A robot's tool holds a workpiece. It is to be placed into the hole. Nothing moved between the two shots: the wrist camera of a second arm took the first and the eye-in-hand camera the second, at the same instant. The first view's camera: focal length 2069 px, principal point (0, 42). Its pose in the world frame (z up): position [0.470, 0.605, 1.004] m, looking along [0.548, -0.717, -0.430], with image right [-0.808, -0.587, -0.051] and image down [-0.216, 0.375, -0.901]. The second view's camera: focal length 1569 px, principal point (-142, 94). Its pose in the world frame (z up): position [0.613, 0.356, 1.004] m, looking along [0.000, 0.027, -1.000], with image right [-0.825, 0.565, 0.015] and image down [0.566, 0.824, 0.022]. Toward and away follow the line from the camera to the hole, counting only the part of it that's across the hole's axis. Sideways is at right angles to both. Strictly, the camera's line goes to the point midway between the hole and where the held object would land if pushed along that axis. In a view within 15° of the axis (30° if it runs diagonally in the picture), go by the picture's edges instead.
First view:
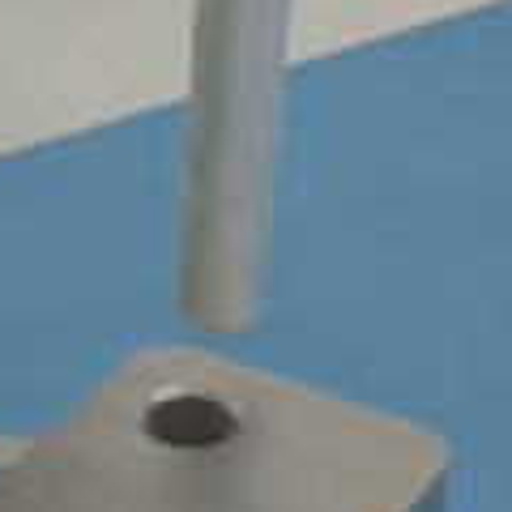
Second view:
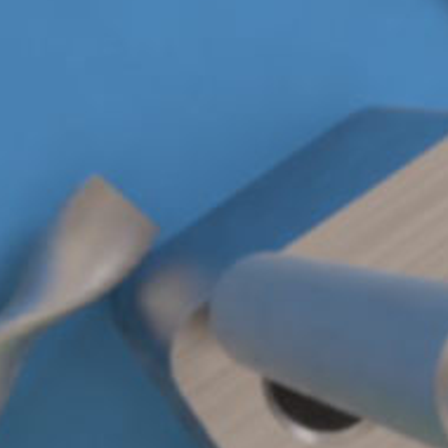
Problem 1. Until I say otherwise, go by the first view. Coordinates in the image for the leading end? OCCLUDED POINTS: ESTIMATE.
(216, 312)
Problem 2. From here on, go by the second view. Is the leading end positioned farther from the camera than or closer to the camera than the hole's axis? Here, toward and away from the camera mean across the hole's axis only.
closer
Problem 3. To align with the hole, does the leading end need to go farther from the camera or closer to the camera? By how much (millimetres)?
farther, 12.1 mm
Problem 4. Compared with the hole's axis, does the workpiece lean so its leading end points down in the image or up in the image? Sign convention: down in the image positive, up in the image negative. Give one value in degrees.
4
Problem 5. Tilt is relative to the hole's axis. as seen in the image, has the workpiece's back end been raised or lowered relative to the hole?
it's been raised.
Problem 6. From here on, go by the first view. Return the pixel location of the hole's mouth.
(189, 415)
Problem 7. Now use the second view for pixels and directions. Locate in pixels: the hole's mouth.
(330, 377)
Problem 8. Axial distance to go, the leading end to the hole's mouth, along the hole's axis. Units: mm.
8.5 mm
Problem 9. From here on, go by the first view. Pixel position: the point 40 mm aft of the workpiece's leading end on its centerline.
(239, 47)
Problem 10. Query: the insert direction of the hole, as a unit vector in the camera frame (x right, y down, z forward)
[0.05, 0.90, 0.43]
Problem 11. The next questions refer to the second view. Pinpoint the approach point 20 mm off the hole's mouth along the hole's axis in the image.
(398, 421)
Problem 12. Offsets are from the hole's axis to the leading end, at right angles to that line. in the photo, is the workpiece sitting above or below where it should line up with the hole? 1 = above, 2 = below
1
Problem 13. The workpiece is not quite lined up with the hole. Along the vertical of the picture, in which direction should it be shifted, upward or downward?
Downward
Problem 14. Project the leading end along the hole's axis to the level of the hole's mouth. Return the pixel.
(243, 298)
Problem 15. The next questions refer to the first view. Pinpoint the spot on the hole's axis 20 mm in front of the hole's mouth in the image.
(187, 287)
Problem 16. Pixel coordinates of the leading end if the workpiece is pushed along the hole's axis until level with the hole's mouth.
(216, 365)
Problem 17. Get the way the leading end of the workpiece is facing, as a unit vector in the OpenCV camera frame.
[-0.03, 0.90, 0.44]
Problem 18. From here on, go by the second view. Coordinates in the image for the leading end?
(265, 311)
